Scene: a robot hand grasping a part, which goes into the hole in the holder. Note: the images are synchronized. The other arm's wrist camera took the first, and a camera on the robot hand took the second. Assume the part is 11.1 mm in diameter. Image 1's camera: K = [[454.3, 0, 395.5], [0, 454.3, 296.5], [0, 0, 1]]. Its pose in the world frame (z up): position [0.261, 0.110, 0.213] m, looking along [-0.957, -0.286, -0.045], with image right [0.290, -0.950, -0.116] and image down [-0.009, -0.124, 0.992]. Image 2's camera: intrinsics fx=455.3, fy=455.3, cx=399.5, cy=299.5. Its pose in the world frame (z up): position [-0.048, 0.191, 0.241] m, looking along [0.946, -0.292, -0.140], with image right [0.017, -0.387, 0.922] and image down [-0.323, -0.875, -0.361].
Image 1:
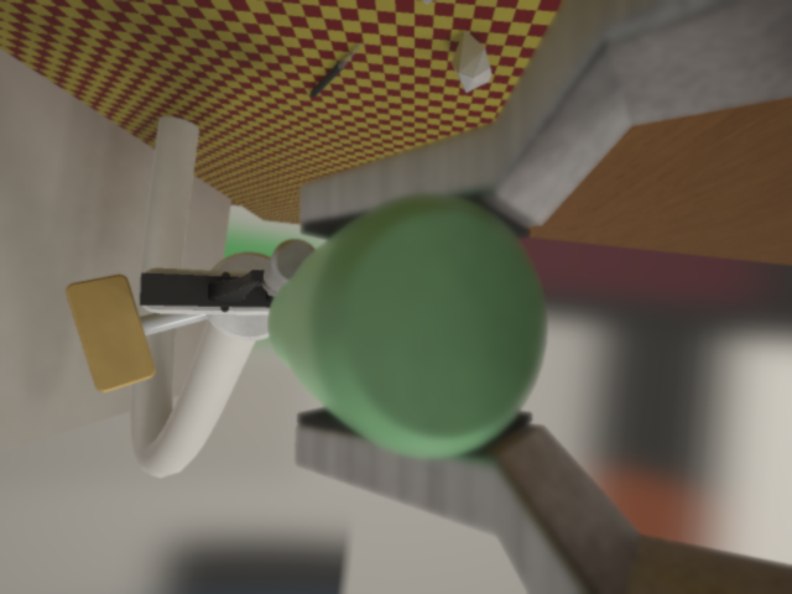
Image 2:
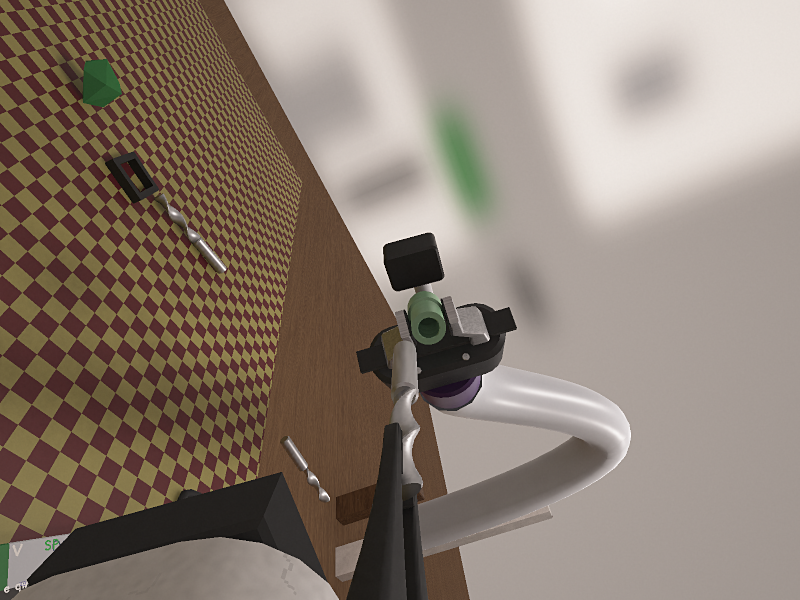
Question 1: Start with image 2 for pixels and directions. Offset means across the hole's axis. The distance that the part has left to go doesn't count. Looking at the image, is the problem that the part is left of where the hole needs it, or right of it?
It's left of it.
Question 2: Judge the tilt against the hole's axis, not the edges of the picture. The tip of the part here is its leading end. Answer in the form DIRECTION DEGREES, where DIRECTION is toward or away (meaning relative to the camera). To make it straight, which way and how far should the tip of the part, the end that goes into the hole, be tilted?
away 4
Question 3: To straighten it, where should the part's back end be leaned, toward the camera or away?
It should be leaned toward the camera.
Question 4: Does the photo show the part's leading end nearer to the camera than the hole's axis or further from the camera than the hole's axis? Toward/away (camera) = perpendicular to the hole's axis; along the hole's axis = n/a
further
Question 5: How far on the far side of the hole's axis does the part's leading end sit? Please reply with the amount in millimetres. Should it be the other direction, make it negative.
1.7
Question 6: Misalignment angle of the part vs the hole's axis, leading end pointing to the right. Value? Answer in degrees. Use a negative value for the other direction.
1
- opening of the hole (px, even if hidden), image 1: (323, 322)
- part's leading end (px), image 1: (296, 262)
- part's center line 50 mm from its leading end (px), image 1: (281, 276)
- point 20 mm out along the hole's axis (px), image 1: (303, 322)
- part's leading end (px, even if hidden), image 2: (404, 350)
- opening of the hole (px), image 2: (428, 328)
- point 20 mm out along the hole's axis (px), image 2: (431, 339)
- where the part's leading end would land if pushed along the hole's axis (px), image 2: (404, 333)
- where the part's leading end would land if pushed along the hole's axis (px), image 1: (321, 244)
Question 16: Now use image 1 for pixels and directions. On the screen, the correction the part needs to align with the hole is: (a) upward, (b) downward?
(b) downward
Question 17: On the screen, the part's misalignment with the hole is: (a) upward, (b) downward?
(a) upward
